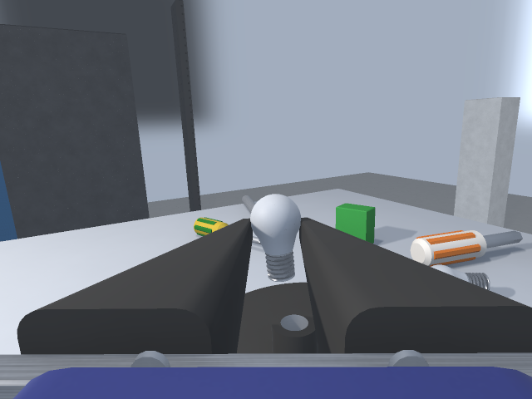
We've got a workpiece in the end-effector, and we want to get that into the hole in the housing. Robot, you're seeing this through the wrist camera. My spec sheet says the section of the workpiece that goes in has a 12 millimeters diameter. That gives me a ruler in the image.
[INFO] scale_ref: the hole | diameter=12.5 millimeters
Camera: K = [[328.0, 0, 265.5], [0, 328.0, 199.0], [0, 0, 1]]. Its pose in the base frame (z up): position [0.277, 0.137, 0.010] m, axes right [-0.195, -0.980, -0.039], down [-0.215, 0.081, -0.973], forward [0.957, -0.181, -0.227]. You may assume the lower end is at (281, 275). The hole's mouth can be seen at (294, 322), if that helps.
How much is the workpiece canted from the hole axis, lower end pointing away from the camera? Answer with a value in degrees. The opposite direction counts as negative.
0
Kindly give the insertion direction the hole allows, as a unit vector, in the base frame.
[0.00, 0.00, -1.00]
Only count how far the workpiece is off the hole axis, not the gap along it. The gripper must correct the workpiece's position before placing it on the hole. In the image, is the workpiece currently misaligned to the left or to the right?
To the left
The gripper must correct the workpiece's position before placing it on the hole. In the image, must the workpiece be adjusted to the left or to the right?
To the right
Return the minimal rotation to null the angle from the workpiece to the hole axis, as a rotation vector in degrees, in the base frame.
[4, -1, 0]
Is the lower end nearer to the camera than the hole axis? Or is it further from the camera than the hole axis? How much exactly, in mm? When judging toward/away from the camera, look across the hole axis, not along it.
4.7 mm nearer
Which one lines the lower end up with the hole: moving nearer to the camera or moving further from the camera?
Further
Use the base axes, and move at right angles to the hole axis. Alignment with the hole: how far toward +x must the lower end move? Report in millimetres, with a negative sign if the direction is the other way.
3.3
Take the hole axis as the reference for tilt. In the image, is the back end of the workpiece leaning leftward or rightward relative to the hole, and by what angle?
Leftward, 4°
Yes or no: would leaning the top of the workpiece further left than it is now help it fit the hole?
no
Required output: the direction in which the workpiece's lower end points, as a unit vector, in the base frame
[-0.01, -0.07, -1.00]
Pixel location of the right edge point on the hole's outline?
(308, 322)
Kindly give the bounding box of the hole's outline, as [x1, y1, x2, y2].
[280, 314, 308, 330]
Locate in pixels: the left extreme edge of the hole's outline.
(280, 322)
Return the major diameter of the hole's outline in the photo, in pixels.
28
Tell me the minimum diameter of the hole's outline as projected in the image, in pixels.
16
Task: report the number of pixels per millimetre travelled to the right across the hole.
2.2
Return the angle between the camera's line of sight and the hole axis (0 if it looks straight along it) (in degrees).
56
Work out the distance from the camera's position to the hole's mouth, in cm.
16.0 cm
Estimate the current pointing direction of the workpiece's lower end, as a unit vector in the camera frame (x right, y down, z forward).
[0.11, 0.97, 0.23]
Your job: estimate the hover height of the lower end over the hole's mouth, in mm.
25.5
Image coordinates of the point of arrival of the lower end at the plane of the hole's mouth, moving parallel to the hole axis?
(283, 328)
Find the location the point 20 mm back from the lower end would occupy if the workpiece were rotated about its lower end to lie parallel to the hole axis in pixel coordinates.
(280, 230)
